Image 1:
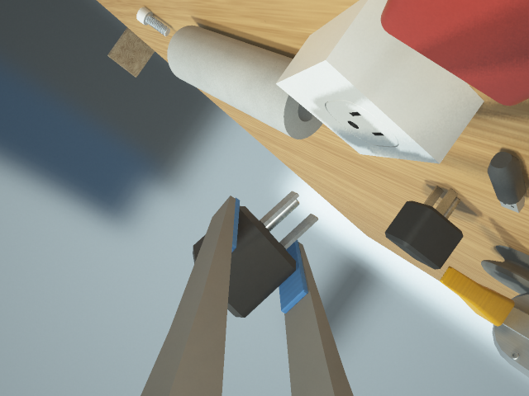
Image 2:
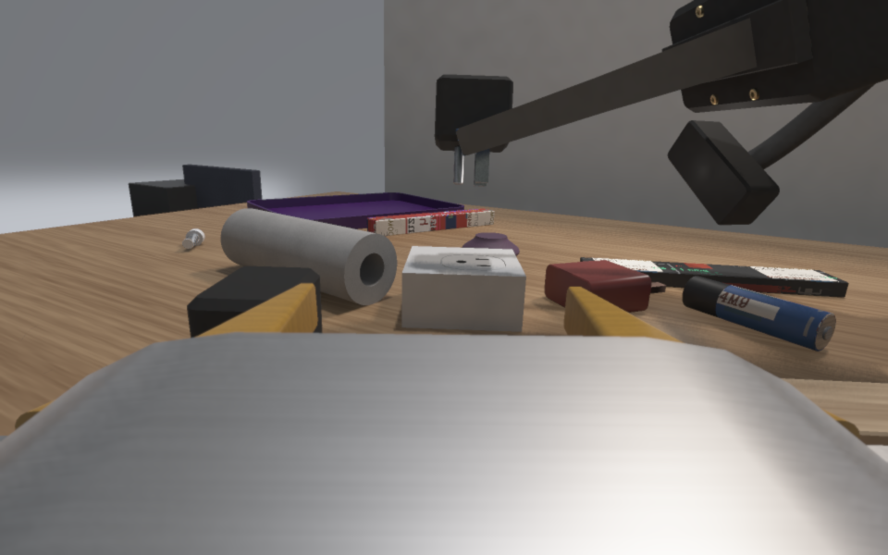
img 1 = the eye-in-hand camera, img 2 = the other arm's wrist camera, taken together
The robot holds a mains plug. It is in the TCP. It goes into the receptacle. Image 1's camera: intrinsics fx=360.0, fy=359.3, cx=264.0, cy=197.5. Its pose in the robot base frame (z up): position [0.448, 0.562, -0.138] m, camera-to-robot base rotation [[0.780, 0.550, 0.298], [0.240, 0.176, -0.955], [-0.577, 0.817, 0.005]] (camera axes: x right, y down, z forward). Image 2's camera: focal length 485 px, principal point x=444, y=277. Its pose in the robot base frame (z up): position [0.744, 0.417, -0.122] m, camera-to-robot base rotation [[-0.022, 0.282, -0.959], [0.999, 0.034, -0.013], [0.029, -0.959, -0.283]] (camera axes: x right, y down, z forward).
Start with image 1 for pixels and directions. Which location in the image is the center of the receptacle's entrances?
x=360, y=124

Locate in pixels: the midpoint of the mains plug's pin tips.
x=301, y=202

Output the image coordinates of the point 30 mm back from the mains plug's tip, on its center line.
x=246, y=252

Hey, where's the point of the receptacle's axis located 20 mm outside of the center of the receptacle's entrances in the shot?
x=331, y=165

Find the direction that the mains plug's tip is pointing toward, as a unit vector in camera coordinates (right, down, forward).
[0.74, -0.67, 0.07]

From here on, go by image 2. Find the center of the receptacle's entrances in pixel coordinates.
x=472, y=262

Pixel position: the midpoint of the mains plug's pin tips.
x=470, y=184

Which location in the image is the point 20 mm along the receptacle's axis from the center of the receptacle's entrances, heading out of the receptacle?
x=474, y=223

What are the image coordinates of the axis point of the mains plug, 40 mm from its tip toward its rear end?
x=473, y=100

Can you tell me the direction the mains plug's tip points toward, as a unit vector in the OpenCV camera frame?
[-0.04, 1.00, 0.06]

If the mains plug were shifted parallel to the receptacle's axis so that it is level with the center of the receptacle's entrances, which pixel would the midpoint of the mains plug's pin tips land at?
x=466, y=261

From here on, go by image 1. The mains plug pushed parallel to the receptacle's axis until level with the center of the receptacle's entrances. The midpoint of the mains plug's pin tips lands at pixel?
x=356, y=124

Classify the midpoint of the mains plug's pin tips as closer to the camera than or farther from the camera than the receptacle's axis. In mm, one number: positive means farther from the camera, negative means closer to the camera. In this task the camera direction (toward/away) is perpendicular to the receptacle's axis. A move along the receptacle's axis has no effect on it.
3

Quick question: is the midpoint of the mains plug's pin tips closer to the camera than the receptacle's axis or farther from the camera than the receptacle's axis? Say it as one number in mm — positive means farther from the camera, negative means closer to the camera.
3

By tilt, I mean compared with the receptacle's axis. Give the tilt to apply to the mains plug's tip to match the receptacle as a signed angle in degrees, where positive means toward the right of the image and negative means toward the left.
-12.1°

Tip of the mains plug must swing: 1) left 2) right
1

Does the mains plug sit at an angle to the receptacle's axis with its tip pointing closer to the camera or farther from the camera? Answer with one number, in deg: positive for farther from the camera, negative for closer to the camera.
5.4

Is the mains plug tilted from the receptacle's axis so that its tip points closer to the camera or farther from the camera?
Farther

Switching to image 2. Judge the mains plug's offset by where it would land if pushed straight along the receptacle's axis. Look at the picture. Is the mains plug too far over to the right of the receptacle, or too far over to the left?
left
